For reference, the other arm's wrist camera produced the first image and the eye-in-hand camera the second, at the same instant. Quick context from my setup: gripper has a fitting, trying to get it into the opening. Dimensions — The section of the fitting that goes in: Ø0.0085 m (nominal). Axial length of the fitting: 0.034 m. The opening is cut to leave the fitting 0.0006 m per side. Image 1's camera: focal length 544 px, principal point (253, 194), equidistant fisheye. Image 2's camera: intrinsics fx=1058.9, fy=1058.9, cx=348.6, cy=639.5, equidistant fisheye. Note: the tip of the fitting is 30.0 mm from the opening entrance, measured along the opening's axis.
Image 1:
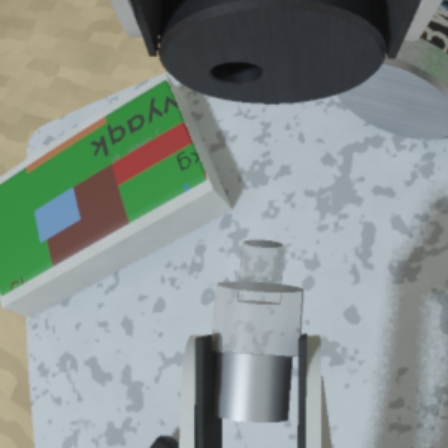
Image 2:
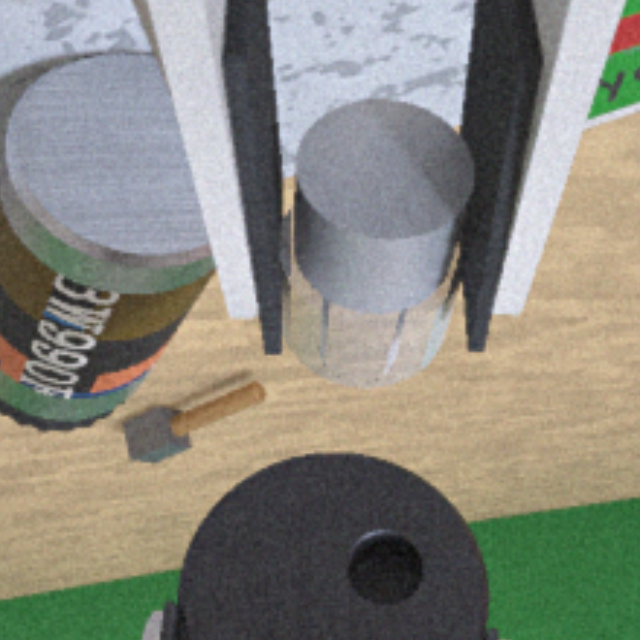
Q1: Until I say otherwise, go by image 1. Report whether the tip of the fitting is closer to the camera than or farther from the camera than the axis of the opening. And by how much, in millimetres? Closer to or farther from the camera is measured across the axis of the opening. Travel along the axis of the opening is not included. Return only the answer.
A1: 14 mm farther
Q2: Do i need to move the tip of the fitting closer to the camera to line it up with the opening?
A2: yes
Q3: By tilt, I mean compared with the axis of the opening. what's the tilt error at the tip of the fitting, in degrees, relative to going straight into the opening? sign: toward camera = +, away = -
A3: -4°
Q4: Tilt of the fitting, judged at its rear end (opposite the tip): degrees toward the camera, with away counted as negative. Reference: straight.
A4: 4°
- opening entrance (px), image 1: (236, 73)
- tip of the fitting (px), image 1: (263, 243)
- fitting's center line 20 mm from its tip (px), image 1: (256, 344)
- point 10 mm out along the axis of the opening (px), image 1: (236, 124)
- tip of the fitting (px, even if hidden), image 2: (357, 349)
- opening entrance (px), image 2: (385, 566)
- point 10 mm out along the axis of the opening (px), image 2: (387, 539)
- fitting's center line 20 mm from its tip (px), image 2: (372, 255)
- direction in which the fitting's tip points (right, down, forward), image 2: [-0.06, 0.19, 0.98]
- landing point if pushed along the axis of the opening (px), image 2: (357, 463)
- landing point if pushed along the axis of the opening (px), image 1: (262, 102)
